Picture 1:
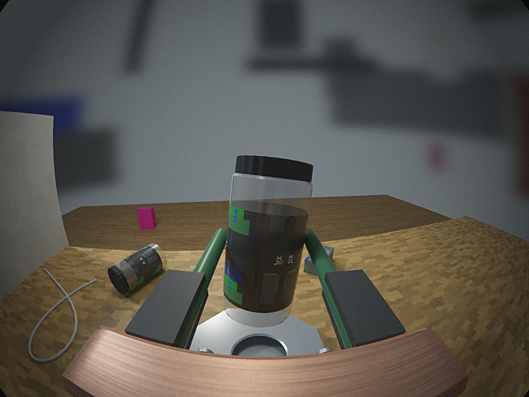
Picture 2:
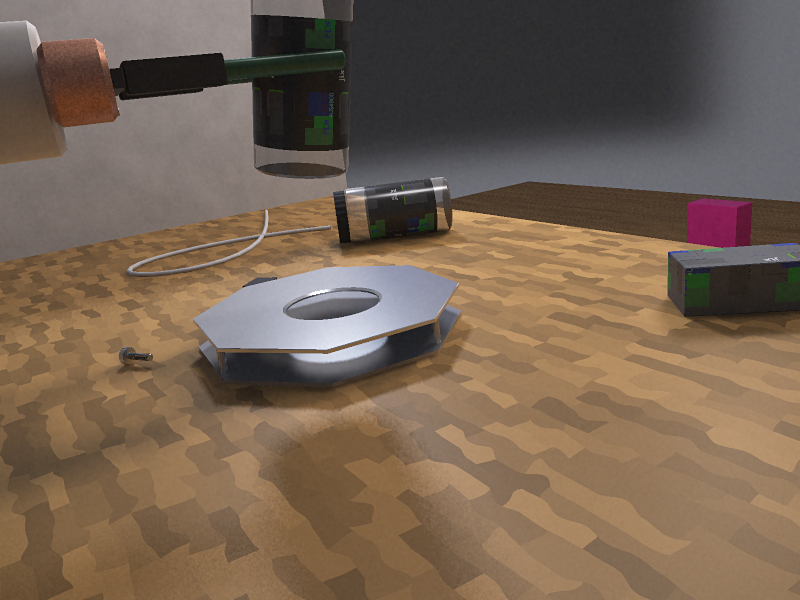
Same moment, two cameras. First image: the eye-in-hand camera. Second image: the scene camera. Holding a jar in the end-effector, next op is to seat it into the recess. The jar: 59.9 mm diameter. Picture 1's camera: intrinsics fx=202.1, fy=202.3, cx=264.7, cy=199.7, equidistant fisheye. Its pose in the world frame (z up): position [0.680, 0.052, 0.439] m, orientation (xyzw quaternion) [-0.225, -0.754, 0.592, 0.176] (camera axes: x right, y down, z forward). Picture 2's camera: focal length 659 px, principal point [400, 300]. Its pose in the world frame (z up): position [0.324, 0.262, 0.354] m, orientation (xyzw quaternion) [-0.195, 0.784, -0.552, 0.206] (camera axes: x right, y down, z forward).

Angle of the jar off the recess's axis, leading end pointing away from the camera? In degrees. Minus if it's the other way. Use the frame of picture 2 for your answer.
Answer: 5
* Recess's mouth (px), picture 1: [259, 354]
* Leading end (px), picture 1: [256, 306]
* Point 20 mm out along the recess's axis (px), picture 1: [258, 345]
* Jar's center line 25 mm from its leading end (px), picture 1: [259, 283]
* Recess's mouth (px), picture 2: [332, 302]
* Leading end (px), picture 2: [301, 170]
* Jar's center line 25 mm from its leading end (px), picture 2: [301, 130]
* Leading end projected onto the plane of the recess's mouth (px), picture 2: [322, 304]
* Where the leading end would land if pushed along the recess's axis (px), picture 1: [258, 359]
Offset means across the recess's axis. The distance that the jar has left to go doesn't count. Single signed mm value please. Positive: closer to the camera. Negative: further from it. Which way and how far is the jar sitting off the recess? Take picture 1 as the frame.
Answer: 7.5
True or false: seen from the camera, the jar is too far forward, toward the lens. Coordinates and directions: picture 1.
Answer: True
